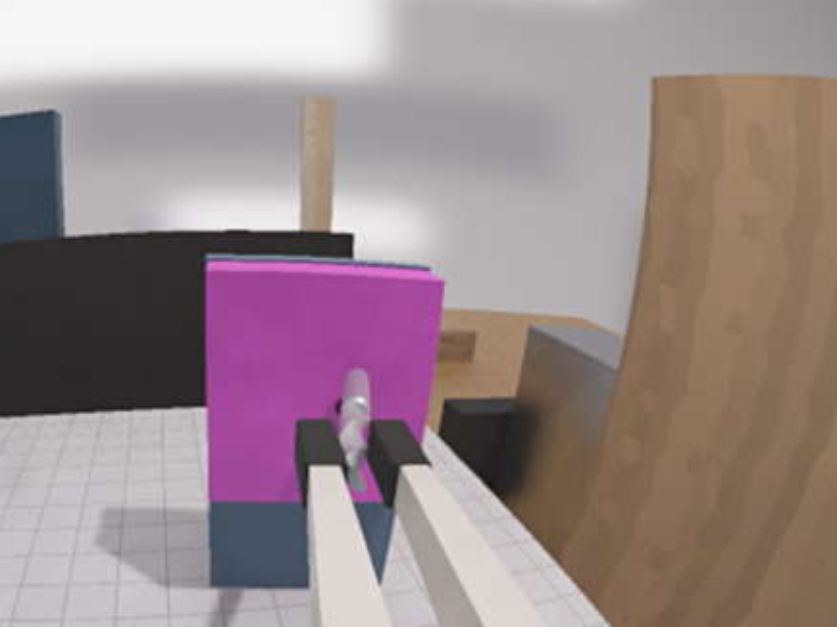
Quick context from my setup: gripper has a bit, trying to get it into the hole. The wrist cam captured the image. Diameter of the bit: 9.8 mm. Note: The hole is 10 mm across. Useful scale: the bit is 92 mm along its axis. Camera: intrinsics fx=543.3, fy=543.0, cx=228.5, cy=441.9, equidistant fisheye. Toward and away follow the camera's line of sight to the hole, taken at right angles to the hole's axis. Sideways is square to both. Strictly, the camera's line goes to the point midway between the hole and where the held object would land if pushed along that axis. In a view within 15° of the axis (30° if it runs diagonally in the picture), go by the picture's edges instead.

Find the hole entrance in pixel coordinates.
x=347, y=407

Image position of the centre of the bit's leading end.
x=356, y=379

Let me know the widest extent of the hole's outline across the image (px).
23

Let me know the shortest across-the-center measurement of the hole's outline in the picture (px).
21

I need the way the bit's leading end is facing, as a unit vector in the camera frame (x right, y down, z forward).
[0.23, -0.37, 0.90]

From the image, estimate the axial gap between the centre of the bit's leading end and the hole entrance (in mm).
4.6

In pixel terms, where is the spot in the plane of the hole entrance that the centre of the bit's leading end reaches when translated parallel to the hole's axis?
x=354, y=375

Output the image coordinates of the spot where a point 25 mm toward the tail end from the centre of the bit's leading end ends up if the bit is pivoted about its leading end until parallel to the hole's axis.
x=370, y=402

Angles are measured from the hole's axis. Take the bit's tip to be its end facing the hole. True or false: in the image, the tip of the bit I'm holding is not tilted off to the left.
True

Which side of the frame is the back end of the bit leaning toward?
Left

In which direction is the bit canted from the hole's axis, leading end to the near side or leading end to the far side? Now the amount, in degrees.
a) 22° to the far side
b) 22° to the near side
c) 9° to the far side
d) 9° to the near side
c

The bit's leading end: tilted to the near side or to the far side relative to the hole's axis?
Far side

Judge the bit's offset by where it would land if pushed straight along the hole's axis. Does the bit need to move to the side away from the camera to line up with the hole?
Yes
